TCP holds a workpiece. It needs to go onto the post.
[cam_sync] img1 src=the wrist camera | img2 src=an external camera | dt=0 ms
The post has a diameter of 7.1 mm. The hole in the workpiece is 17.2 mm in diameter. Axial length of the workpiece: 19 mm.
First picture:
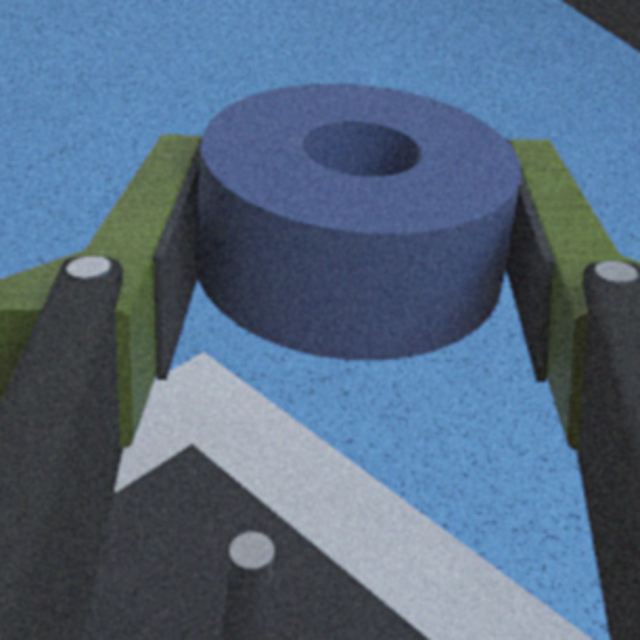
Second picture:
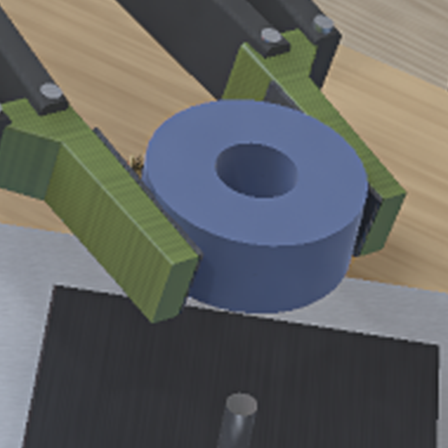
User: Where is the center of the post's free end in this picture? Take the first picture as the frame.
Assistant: (252, 549)

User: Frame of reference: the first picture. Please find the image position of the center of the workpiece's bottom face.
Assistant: (349, 262)

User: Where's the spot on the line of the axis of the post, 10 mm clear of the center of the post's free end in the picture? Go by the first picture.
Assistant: (257, 500)

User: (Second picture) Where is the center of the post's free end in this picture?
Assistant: (241, 404)

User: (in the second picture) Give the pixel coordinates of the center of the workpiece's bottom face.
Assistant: (242, 239)

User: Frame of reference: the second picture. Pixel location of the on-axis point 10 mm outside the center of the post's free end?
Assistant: (248, 373)

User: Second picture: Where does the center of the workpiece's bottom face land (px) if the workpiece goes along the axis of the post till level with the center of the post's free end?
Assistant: (207, 420)

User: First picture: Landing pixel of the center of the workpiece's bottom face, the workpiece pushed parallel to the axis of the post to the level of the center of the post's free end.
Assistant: (311, 553)

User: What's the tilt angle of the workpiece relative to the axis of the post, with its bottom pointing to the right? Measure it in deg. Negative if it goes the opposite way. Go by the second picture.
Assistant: -1

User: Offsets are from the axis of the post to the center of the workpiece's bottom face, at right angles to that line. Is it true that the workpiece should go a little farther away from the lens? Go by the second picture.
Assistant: Yes

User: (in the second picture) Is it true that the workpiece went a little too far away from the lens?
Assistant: No
